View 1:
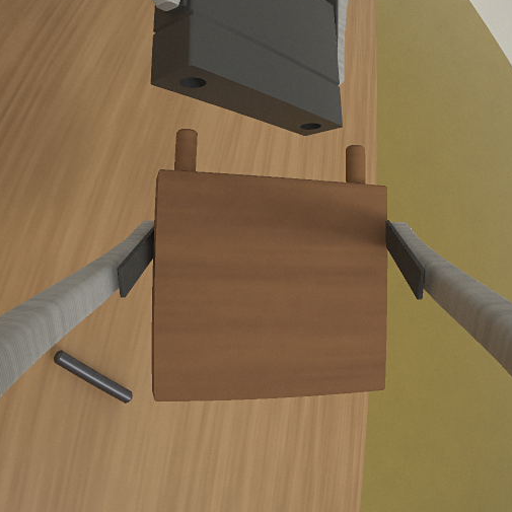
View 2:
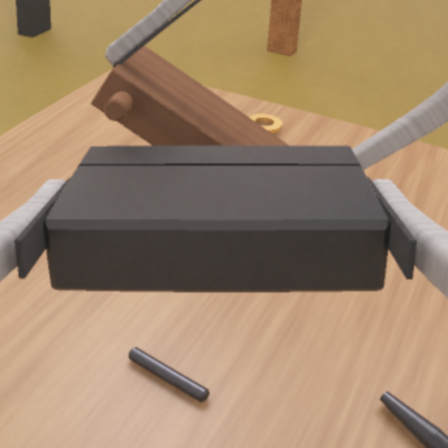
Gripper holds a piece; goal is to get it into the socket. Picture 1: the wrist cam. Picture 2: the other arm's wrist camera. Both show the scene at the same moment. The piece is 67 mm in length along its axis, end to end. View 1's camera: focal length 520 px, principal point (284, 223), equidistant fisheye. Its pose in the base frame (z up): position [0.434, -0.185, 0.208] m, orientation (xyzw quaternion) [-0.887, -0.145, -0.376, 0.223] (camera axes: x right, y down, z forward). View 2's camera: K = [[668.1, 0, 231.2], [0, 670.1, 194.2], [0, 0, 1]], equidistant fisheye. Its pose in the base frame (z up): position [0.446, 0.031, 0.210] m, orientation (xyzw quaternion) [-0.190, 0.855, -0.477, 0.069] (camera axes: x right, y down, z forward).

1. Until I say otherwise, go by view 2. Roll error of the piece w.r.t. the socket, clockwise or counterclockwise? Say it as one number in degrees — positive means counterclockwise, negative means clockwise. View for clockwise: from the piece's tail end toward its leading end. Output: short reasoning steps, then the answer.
Across its leading end, its midline runs from (105, 104) to (280, 222)
Matched to the socket, that would run from (89, 164) to (301, 165)
So it's rolled about 35° counterclockwise
Answer: 35
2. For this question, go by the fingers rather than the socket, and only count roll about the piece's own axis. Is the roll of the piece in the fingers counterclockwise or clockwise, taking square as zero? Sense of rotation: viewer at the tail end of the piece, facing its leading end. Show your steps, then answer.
Across its leading end, its midline runs from (105, 104) to (280, 222)
Square in the fingers, that would run from (126, 81) to (258, 243)
So it's rolled about 17° clockwise
Answer: Clockwise
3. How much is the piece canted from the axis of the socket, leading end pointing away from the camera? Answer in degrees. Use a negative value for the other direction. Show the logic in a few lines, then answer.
Leading end at (194, 164)
50 mm back along its center line: (206, 119)
If it were straight, that would be at (202, 111)
The difference has a component of 7.6 px farther from the camera
At about 3.07 px/mm, that's 7.6 / 3.07 = 2.5 mm
Its tail end leans asin(2.5 / 50) = 3° that way, so its leading end points closer to the camera
Answer: -3
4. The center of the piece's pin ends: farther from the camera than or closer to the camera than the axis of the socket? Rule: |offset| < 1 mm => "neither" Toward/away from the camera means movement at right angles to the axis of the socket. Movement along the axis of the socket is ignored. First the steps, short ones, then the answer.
View 2: leading end at (194, 164), socket at (220, 174)
View 1: leading end at (275, 138), socket at (259, 106)
Let g be the gap along the axis, d the offset away from view 2's camera, and s the offset to the right in view 2
s ≈ -6.3 mm
In view 2 it looks 2.2 mm out along the axis: 0.35 g - 0.94 d - 0.05 s = 2.2
In view 1 it looks 8.5 mm out along the axis: 0.94 g + 0.24 d - 0.24 s = 8.5
Solving: g = 7.3 mm, d = 0.7 mm
Answer: neither
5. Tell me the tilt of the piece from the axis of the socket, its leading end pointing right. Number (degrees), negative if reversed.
-1
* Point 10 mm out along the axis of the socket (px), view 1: (260, 143)
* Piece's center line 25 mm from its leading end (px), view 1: (273, 232)
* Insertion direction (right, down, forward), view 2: [0.00, 0.37, -0.93]
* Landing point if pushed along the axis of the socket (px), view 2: (192, 175)
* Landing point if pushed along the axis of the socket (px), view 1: (274, 112)
